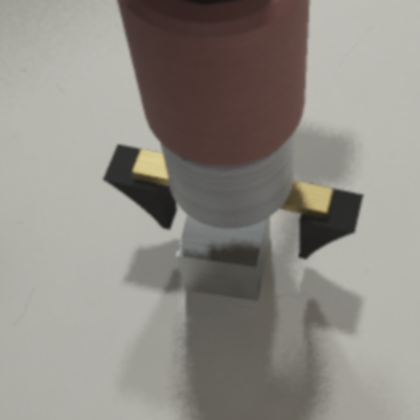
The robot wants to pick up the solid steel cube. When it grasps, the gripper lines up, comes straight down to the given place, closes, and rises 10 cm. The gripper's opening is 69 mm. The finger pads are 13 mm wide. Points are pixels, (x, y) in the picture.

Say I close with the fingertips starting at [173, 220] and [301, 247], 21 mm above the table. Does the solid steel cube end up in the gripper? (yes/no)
yes
